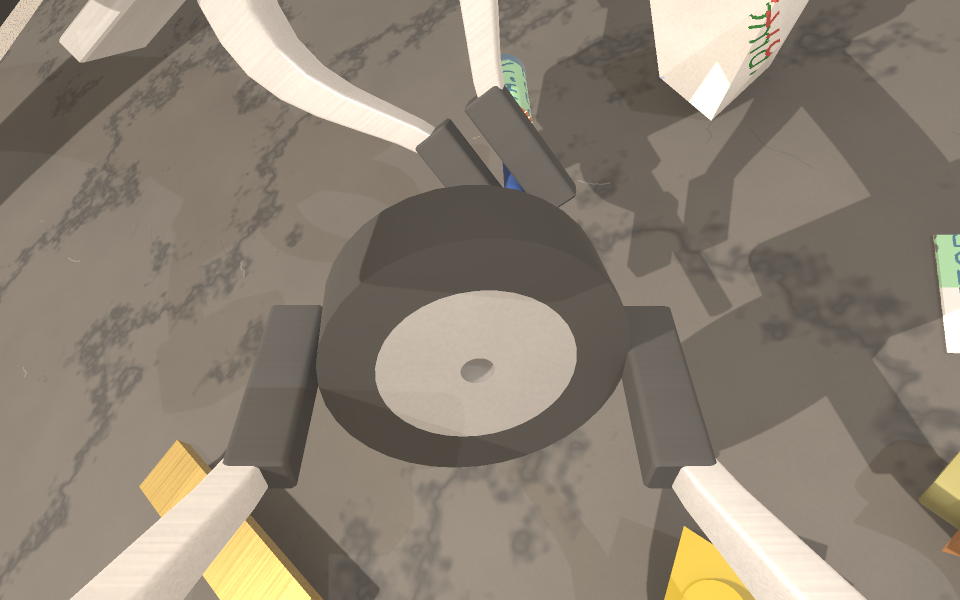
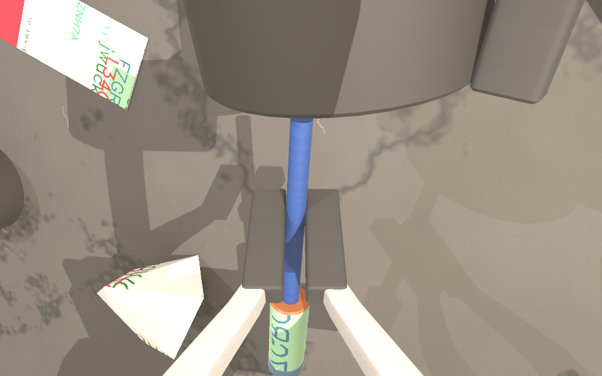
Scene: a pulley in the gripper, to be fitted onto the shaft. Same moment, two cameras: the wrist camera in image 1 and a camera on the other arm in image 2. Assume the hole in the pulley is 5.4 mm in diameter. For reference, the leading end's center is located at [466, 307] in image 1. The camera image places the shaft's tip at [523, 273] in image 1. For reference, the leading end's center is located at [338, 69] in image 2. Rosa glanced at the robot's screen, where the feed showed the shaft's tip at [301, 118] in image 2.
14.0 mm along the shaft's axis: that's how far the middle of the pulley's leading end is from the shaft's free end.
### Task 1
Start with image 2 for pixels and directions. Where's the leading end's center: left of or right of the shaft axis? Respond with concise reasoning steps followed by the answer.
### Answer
Leading end at [338, 69], shaft at [301, 118]
Gap along the axis ≈ 14.0 mm
Pushed straight on, it lands at [330, 139]
Its miss has a component of 30.5 px right
Scale that way ≈ 4.64 px/mm
Offset = 30.5 / 4.64 = 6.6 mm
Final answer: Right
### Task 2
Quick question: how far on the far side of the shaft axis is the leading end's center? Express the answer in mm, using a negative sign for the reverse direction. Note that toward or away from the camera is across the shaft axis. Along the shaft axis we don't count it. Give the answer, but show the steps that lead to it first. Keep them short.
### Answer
Image 2: leading end at [338, 69], shaft at [301, 118]
Image 1: leading end at [466, 307], shaft at [523, 273]
Let g be the gap along the axis, d the offset away from image 2's camera, and s the offset to the right in image 2
s ≈ 6.6 mm
In image 2 it looks 9.4 mm out along the axis: 0.94 g + 0.35 d - 0.01 s = 9.4
In image 1 it looks -10.6 mm across the axis (right is positive): 0.46 d - 0.89 s = -10.6
Solving: g = 13.9 mm, d = -10.3 mm
Final answer: -10.3
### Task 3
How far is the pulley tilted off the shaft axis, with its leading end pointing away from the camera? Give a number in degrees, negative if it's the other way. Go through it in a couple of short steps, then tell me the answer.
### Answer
Leading end at [338, 69]
10 mm back along its center line: [335, 10]
If it were straight, that would be at [344, 9]
The difference has a component of 0.2 px toward the camera
At about 0.62 px/mm, that's 0.2 / 0.62 = 0.3 mm
Its tail end leans asin(0.3 / 10) = 2° that way, so its leading end points away from the camera
Final answer: 2
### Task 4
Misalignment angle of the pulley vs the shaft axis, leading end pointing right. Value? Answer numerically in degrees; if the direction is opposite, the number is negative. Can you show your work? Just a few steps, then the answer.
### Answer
Leading end at [338, 69]
10 mm back along its center line: [335, 10]
If it were straight, that would be at [344, 9]
The difference has a component of 9.4 px left
At about 5.86 px/mm, that's 9.4 / 5.86 = 1.6 mm
Its tail end leans asin(1.6 / 10) = 9° that way, so its leading end points right
Final answer: 9
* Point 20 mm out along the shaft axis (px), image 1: [530, 350]
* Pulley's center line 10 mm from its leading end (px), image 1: [473, 345]
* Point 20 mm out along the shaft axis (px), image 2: [307, 24]
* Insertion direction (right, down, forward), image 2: [-0.06, 0.86, 0.51]
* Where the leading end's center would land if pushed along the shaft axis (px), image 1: [466, 255]
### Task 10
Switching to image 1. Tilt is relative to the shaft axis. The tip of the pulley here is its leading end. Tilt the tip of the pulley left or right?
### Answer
Right
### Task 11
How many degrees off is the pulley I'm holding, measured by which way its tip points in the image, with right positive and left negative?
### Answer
-7°
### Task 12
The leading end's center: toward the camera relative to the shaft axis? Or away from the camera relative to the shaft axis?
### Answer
Toward
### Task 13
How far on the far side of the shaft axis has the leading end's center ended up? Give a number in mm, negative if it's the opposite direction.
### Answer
-5.5
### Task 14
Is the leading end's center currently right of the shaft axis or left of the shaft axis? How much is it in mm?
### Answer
11.0 mm left
